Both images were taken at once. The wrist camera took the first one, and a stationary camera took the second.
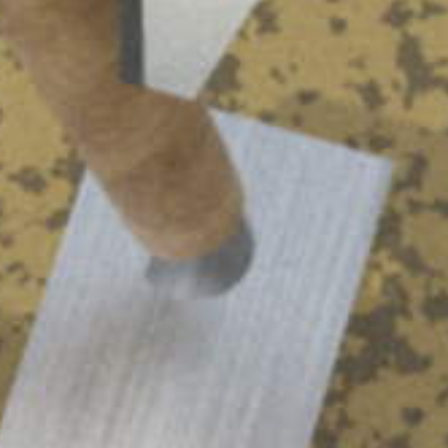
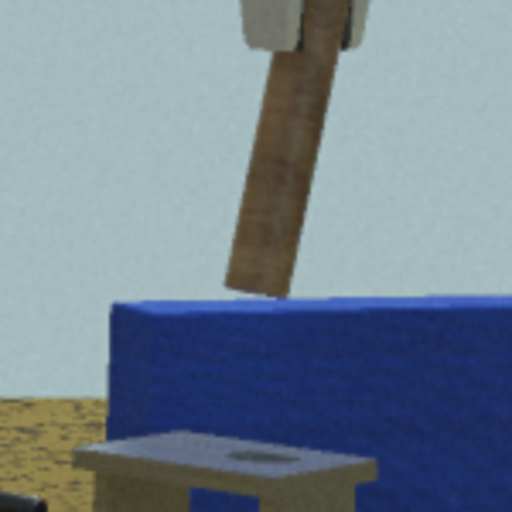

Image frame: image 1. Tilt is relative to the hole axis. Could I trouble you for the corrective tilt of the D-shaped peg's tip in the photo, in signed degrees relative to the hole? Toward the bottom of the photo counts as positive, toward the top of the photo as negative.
-6°

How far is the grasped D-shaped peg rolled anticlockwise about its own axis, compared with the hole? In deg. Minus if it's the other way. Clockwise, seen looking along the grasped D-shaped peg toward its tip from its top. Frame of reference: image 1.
1

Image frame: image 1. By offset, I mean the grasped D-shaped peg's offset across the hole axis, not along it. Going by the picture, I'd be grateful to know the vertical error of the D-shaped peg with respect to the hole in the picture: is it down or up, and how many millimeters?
Down, 3.3 mm

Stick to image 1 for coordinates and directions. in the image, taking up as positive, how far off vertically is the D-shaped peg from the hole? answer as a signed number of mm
-3.3 mm

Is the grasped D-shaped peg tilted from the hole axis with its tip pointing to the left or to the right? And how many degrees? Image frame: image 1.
right, 13°

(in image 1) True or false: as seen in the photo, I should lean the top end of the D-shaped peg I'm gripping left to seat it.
False
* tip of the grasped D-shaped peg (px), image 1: [183, 202]
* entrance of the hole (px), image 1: [194, 241]
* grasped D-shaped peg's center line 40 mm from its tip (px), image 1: [77, 12]
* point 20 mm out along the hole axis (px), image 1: [203, 190]
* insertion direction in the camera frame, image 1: [0.09, 0.22, 0.97]
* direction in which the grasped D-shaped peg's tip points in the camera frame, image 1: [0.32, 0.31, 0.90]
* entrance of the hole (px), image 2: [263, 456]
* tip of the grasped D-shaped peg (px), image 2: [255, 292]
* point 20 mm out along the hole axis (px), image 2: [268, 341]
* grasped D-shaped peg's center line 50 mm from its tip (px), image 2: [315, 7]
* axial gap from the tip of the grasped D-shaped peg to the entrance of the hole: 27.9 mm
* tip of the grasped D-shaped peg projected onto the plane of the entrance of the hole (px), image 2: [249, 453]
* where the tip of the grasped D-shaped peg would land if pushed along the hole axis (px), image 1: [172, 272]
